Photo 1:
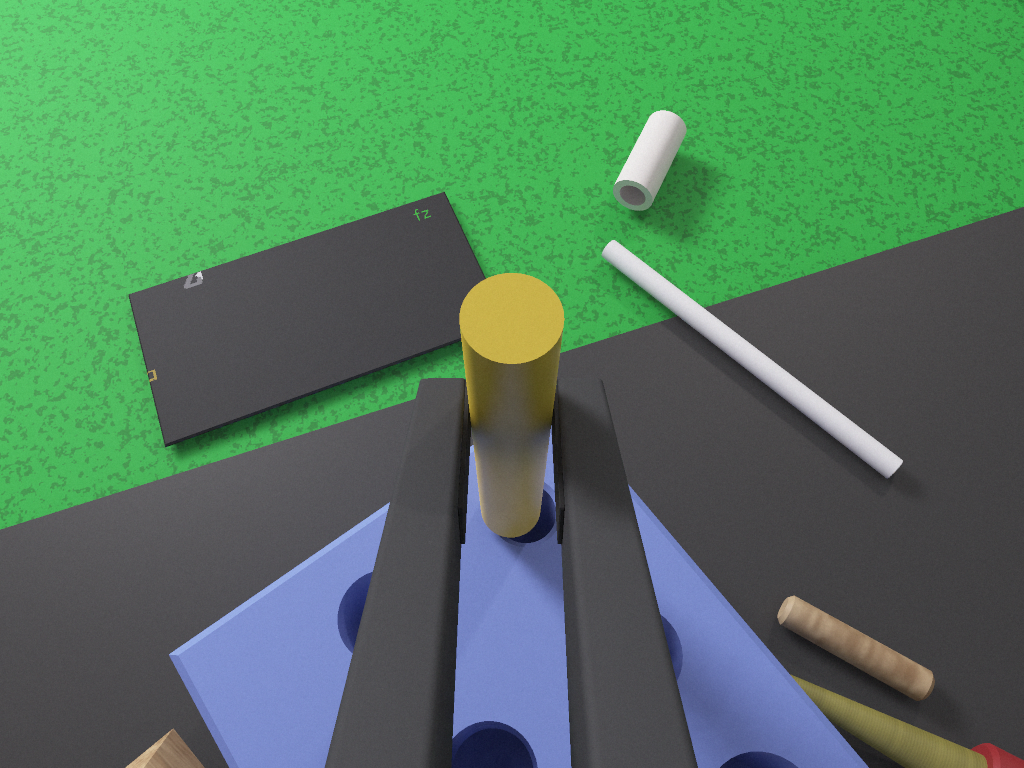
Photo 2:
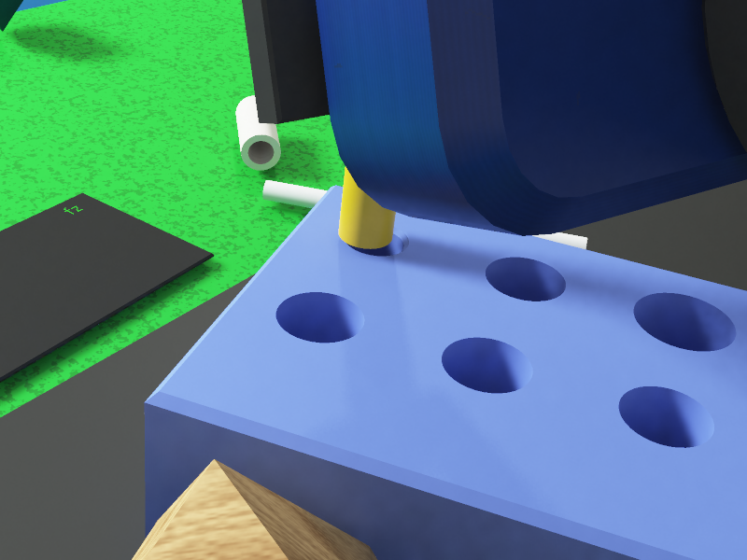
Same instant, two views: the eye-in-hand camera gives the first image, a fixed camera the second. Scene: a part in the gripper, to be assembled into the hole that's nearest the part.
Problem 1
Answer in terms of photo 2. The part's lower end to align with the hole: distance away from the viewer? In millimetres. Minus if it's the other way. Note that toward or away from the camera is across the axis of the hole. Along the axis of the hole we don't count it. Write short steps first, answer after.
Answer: Photo 2: tip at [365, 234], hole at [376, 238]
Photo 1: tip at [510, 508], hole at [525, 511]
Let g be the gap along the axis, d the offset away from photo 2's camera, and s the offset to the right in photo 2
s ≈ -2.6 mm
In photo 2 it looks 0.6 mm out along the axis: 0.86 g + 0.5 d = 0.6
In photo 1 it looks 0.5 mm out along the axis: 0.28 g + 0.8 d - 0.53 s = 0.5
Solving: g = 1.7 mm, d = -1.7 mm
=> 1.7
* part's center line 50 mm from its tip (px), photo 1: [511, 412]
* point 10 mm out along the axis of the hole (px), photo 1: [526, 496]
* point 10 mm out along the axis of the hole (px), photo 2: [381, 200]
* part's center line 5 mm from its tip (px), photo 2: [367, 215]
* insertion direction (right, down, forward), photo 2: [-0.10, 0.84, 0.54]
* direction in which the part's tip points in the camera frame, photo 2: [-0.11, 0.84, 0.54]
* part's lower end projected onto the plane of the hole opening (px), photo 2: [364, 241]
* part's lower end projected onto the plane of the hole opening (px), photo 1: [510, 510]
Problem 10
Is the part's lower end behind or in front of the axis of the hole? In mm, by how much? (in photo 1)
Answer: behind, 0.1 mm
